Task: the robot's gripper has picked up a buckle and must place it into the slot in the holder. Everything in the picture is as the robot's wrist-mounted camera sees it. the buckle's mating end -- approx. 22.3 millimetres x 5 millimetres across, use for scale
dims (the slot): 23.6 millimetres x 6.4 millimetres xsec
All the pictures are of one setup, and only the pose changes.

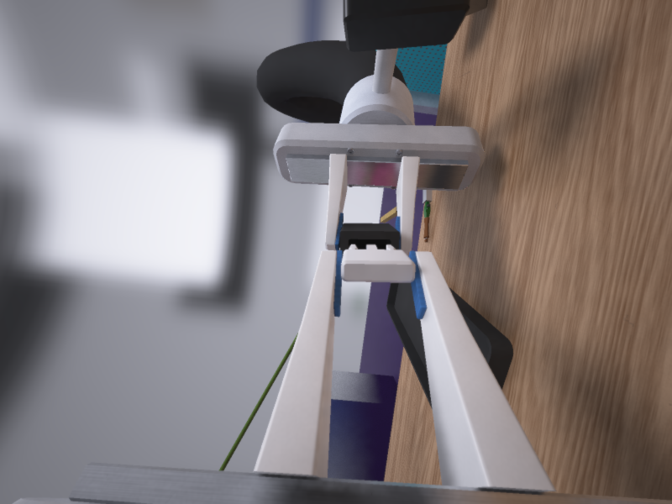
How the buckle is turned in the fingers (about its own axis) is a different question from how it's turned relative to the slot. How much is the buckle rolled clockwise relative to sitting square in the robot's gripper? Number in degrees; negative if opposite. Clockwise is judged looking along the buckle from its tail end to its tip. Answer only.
0.0
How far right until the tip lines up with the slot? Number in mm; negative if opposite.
0.0
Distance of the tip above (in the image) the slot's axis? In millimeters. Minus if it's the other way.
0.0
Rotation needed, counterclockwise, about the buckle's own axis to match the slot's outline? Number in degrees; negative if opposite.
0.0
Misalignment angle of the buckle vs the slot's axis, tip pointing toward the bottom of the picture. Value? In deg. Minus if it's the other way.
0.0
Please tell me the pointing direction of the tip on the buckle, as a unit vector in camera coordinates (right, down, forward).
[0.07, -0.21, 0.98]

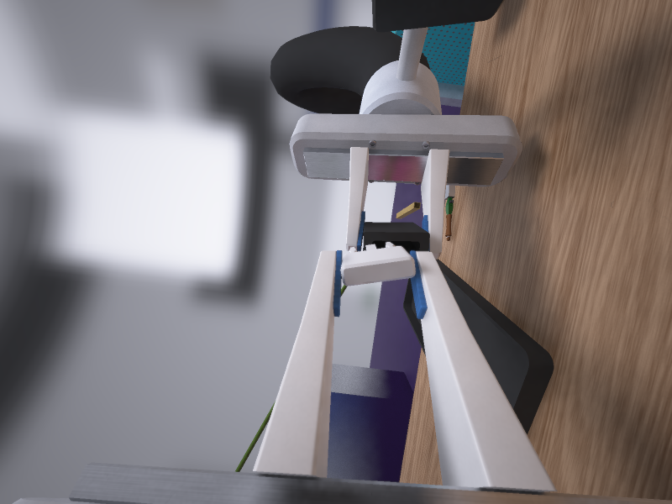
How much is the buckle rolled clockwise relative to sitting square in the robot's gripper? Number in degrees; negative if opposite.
-8.9
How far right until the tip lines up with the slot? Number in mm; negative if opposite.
+12.4
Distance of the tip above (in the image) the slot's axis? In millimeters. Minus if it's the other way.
-1.2
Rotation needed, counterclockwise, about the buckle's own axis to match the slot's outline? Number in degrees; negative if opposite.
-8.9
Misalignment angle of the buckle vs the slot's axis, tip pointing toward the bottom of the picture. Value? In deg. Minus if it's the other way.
+1.2
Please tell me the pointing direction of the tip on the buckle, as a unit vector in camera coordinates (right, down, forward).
[0.07, -0.21, 0.98]

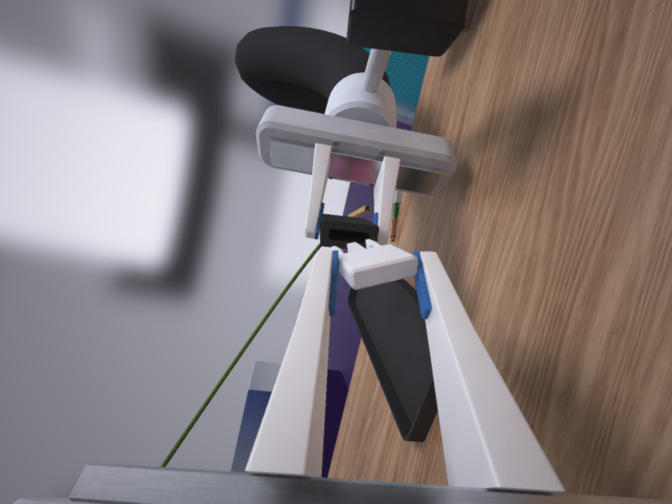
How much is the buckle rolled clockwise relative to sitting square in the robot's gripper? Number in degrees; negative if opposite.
-7.8
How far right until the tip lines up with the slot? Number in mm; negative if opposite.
+1.2
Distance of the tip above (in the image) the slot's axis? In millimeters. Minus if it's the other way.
-2.6
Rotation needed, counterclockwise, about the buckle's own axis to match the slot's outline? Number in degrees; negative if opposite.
-15.4
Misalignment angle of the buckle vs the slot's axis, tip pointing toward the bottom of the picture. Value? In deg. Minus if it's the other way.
-1.3
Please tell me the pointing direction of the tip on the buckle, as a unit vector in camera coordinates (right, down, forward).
[-0.24, -0.24, 0.94]

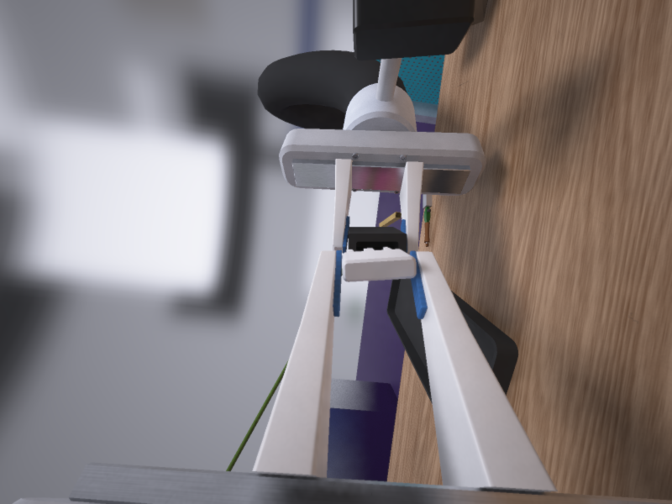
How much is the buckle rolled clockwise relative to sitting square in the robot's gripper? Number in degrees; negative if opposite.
-3.9
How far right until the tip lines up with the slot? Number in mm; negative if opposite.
+6.1
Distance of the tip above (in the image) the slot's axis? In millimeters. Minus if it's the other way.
-0.6
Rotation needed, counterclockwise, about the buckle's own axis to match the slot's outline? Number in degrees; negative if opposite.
-3.8
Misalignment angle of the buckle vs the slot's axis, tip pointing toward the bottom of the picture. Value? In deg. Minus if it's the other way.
+2.5
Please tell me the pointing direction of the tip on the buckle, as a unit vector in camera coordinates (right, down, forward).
[0.02, -0.14, 0.99]

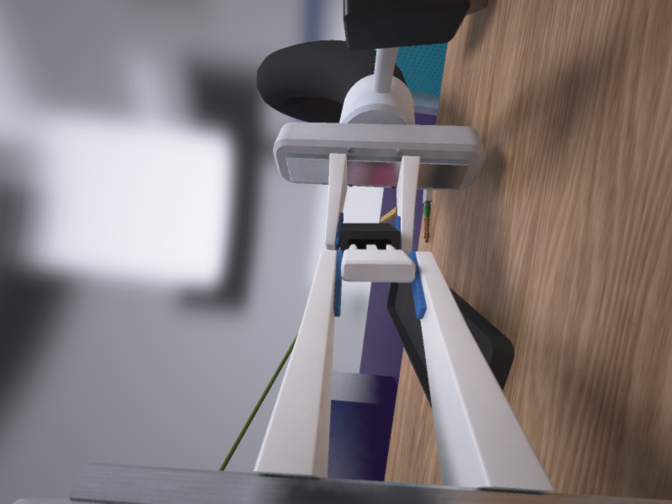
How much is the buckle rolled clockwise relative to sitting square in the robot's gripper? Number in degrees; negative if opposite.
0.0
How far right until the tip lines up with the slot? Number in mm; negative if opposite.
0.0
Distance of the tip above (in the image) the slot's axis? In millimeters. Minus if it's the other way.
-0.4
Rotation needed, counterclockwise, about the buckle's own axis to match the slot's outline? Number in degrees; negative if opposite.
0.0
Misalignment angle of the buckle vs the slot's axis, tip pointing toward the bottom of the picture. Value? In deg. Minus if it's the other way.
+0.1
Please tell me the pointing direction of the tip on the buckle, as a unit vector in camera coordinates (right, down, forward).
[0.07, -0.20, 0.98]

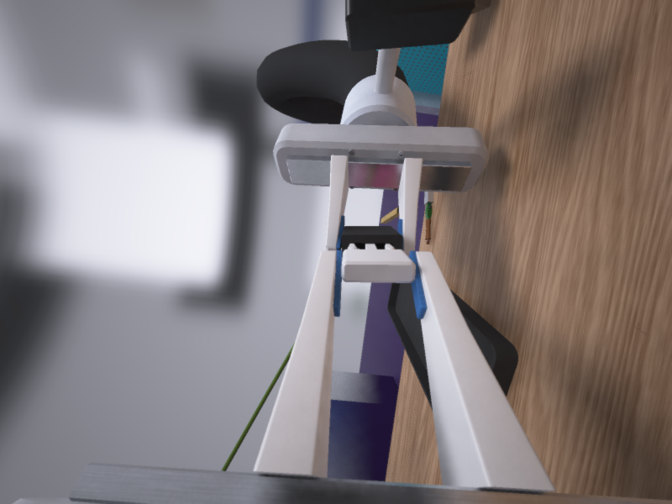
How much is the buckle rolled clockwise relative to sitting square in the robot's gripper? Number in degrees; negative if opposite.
0.0
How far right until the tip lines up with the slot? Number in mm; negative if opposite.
+1.5
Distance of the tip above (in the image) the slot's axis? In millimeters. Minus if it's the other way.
+1.9
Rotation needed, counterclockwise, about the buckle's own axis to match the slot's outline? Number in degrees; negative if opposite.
0.0
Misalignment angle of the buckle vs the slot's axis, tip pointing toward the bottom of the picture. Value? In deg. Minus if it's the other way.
-0.9
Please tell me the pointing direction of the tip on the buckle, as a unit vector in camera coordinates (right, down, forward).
[0.05, -0.22, 0.97]

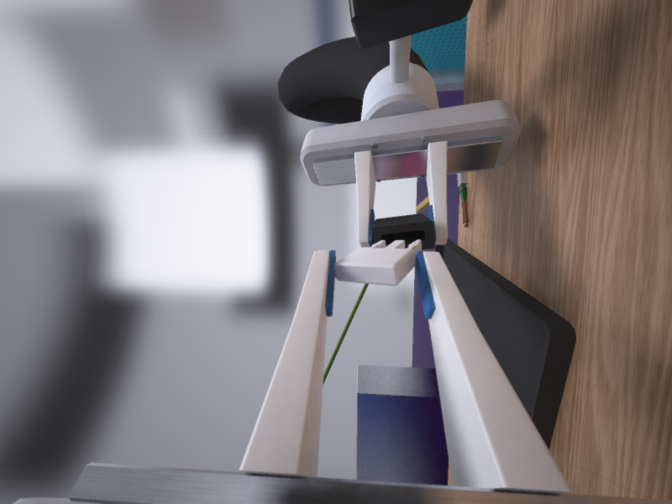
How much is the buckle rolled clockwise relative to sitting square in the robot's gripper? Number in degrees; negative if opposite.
-8.7
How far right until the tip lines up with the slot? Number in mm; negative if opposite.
+1.9
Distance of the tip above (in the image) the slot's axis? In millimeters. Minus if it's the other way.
-0.4
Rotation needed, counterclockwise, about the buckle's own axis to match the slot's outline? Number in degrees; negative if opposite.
+0.9
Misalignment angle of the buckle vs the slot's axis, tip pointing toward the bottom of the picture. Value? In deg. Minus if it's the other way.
-4.9
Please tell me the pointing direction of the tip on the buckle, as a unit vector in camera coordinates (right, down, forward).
[0.53, -0.28, 0.80]

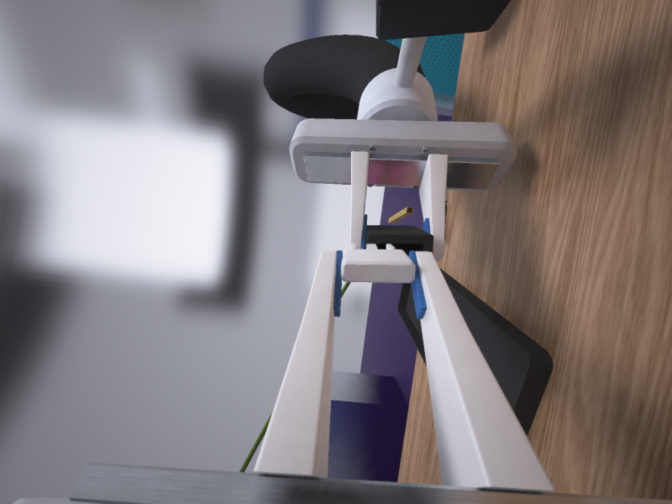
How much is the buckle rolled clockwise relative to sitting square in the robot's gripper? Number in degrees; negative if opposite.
0.0
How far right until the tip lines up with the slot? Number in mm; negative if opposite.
+15.0
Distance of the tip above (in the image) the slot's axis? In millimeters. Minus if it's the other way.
+0.6
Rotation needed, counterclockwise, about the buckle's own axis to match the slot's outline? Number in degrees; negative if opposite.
0.0
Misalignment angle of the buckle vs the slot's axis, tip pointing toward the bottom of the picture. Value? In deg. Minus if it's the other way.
-0.8
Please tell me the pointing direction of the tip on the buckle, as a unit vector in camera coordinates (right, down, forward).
[0.06, -0.22, 0.97]
